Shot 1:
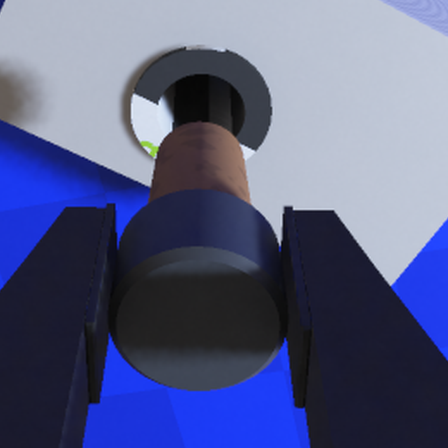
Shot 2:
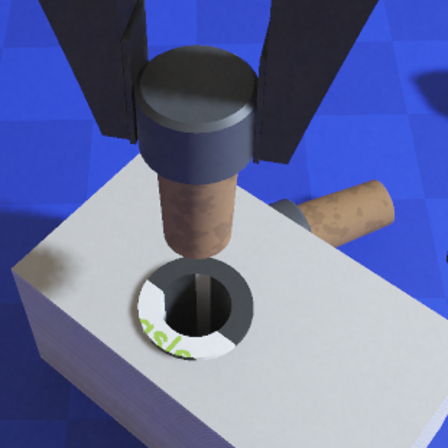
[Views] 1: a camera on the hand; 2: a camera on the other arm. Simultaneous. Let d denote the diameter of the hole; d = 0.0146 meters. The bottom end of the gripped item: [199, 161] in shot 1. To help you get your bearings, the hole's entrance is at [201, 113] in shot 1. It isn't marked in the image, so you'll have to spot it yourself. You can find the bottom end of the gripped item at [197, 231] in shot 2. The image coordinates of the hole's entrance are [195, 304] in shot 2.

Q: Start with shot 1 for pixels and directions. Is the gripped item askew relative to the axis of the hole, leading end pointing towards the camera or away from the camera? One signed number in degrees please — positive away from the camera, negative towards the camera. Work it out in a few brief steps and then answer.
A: Leading end at [199, 161]
30 mm back along its center line: [198, 284]
If it were straight, that would be at [198, 295]
The difference has a component of 10.9 px towards the camera
At about 6.83 px/mm, that's 10.9 / 6.83 = 1.6 mm
Its back end leans asin(1.6 / 30) = 3° that way, so its leading end points away from the camera
Answer: 3

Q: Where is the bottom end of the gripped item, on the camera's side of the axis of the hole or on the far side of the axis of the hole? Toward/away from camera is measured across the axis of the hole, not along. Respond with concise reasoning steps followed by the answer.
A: Shot 1: leading end at [199, 161], hole at [201, 113]
Shot 2: leading end at [197, 231], hole at [195, 304]
Let g be the gap along the axis, d the offset away from shot 1's camera, and s the offset to the right in shot 1
s ≈ -0.1 mm
In shot 1 it looks 6.8 mm out along the axis: 0.47 g + 0.88 d = 6.8
In shot 2 it looks 13.5 mm out along the axis: 0.49 g - 0.85 d - 0.21 s = 13.5
Solving: g = 21.2 mm, d = -3.6 mm
Answer: camera's side

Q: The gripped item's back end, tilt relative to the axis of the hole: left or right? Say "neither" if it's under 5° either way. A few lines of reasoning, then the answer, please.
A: Leading end at [199, 161]
30 mm back along its center line: [198, 284]
If it were straight, that would be at [198, 295]
The difference has a component of 0.0 px left
At about 8.71 px/mm, that's 0.0 / 8.71 = 0.0 mm
Its back end leans asin(0.0 / 30) = 0° that way
Answer: neither
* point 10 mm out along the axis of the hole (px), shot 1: [200, 144]
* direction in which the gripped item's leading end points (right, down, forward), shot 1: [0.03, -0.48, 0.87]
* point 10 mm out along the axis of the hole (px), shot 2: [195, 279]
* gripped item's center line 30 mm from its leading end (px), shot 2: [197, 119]
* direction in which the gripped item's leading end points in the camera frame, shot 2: [0.01, 0.66, 0.75]
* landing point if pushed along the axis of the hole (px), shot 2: [199, 289]
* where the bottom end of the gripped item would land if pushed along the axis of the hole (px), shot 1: [200, 94]
